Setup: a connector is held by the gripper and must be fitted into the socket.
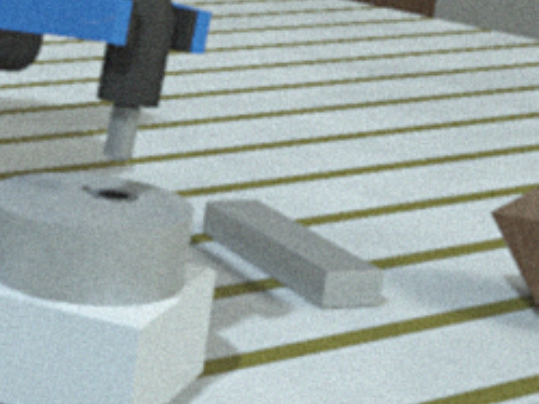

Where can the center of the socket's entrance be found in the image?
(113, 195)

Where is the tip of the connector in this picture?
(116, 159)

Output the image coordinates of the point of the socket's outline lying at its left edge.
(97, 193)

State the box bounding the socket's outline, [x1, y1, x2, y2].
[97, 190, 129, 199]

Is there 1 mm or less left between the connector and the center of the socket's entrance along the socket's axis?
No

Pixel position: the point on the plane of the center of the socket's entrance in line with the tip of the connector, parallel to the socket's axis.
(112, 195)

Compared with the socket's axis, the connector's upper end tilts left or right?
Right

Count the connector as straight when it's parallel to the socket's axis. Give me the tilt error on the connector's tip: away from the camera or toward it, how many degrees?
Toward the camera, 8°
